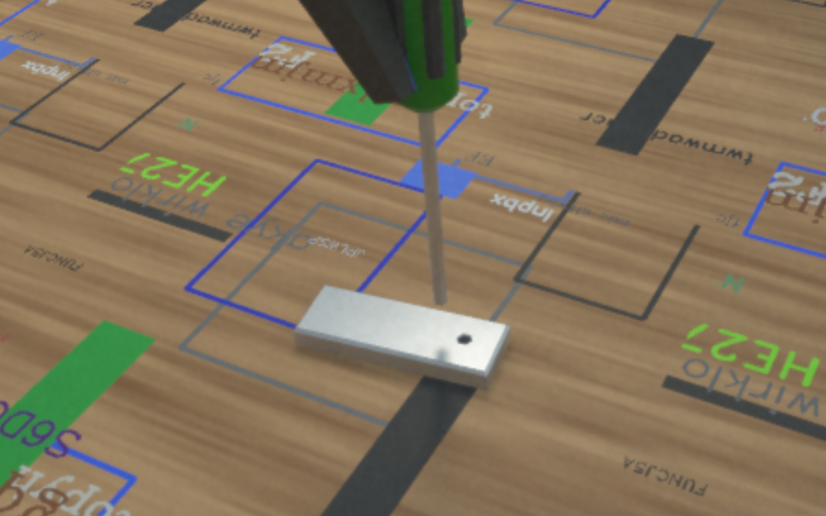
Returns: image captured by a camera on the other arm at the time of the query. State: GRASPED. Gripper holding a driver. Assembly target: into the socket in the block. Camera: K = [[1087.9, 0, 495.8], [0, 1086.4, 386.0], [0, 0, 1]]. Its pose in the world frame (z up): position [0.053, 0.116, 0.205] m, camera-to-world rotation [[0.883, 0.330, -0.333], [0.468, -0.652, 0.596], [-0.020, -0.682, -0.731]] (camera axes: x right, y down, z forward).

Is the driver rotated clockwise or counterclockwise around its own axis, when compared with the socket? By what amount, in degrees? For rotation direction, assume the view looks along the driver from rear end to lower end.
Hard to tell from this view: probably between 27 degrees clockwise and 18 degrees counterclockwise. A closer look or another angle would help.
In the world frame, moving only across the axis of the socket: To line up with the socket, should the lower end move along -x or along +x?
+x
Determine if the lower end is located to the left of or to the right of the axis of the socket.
left
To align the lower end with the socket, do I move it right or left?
right
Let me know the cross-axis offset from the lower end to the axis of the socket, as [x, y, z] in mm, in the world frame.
[6.5, 0.0, 0.0]
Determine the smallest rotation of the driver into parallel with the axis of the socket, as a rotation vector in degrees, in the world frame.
[0, 0, 0]
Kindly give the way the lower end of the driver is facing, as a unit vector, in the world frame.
[0.00, 0.00, -1.00]
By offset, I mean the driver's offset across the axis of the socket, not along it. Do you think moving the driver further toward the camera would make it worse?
No
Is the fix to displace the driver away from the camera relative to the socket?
No
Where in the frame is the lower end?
(440, 301)
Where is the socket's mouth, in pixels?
(464, 339)
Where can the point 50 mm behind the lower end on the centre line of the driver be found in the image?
(427, 135)
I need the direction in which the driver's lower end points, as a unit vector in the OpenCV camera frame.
[0.02, 0.68, 0.73]
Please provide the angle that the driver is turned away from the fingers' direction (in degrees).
19 degrees
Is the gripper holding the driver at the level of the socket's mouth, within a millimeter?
no
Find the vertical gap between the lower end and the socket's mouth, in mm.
10 mm
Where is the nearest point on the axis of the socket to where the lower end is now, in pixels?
(462, 309)
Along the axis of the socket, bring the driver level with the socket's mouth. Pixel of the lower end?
(442, 331)
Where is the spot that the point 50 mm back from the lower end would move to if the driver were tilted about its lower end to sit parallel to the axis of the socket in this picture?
(427, 135)
